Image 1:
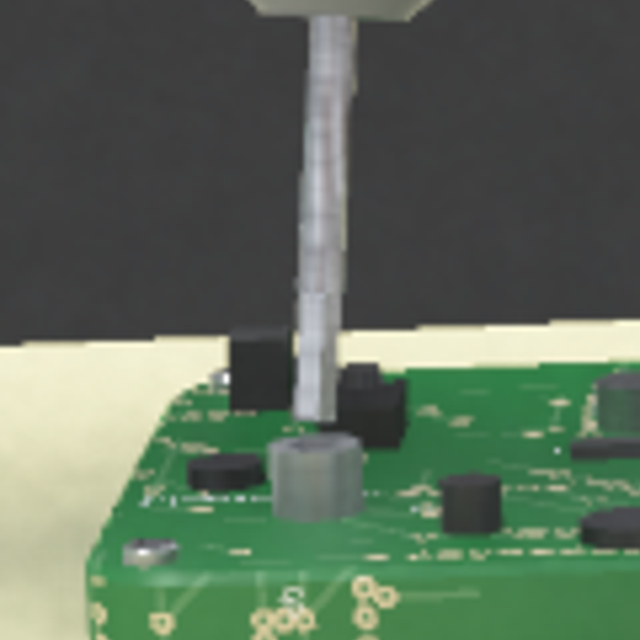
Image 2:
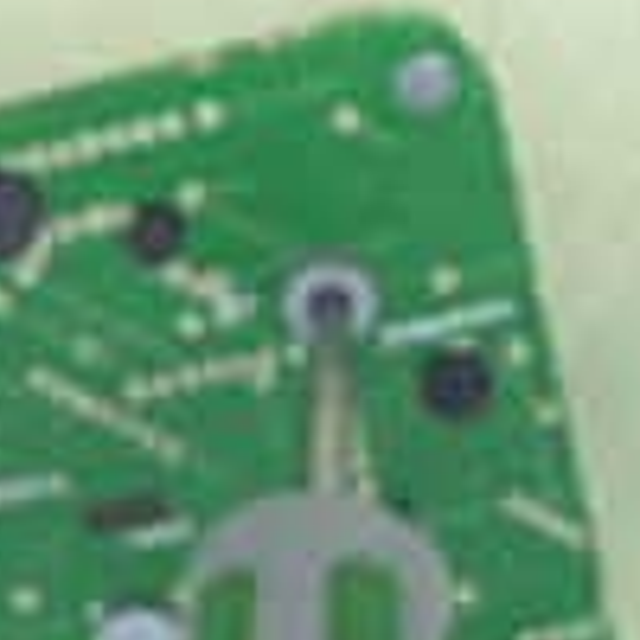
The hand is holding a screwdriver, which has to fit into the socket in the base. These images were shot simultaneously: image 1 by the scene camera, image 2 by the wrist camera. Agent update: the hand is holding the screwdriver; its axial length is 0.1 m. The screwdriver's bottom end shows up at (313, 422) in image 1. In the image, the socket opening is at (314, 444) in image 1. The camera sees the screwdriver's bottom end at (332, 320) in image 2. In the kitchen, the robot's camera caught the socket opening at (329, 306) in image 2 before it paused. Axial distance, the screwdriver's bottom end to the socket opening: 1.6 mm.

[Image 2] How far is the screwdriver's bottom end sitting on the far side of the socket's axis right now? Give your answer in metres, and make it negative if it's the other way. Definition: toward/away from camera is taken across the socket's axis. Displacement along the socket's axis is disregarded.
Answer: 0.001
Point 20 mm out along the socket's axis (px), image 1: (298, 189)

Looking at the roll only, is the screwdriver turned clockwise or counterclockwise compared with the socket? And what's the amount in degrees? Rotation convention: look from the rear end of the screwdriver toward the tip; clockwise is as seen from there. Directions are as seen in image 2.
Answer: Unclear from this view: somewhere between 31° clockwise and 5° counterclockwise. I'd look again from closer, or from another side.
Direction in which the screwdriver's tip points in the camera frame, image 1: [-0.05, 1.00, -0.02]
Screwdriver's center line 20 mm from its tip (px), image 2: (324, 468)
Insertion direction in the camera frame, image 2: [0.02, -0.40, 0.92]

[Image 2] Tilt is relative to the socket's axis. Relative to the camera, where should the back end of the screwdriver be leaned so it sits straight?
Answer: Toward the camera

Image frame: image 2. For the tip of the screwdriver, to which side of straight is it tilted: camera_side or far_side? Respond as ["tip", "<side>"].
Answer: ["tip", "camera_side"]
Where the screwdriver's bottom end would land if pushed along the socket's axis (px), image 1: (314, 442)
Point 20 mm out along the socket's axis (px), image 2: (334, 399)
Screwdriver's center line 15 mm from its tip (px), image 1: (323, 227)
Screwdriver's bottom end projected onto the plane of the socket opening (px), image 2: (332, 313)
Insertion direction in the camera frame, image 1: [0.08, 0.99, 0.15]

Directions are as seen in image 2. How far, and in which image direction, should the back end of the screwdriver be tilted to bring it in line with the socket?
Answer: 3° to the right

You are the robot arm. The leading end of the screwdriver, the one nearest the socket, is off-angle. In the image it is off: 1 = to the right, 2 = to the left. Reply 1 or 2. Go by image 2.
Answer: 1
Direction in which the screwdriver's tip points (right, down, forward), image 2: [0.06, -0.58, 0.81]
